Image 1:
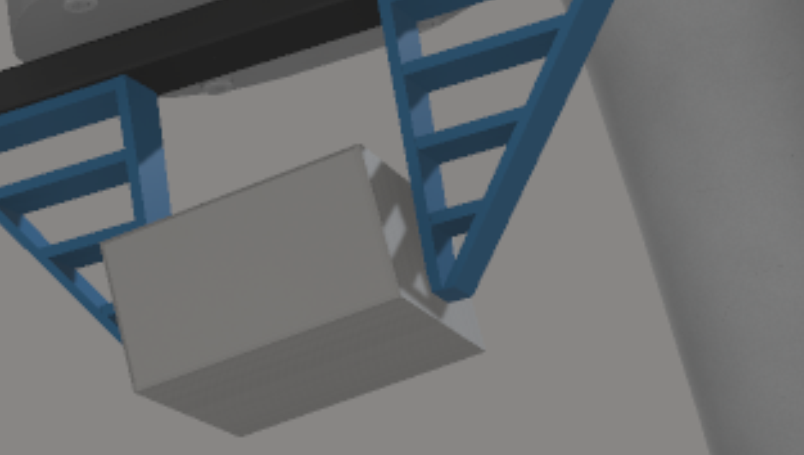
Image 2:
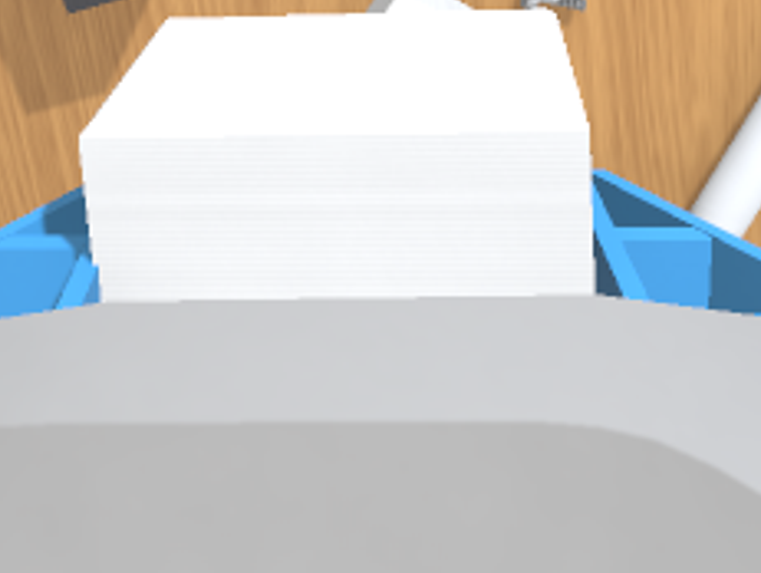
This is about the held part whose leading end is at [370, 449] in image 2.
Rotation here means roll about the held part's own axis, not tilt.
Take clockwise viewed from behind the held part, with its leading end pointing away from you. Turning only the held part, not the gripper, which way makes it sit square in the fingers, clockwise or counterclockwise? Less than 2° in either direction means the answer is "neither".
Counterclockwise

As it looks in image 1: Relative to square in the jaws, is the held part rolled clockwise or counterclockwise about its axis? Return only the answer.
Counterclockwise

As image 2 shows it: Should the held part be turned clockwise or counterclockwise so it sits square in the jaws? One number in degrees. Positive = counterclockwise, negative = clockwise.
5.9
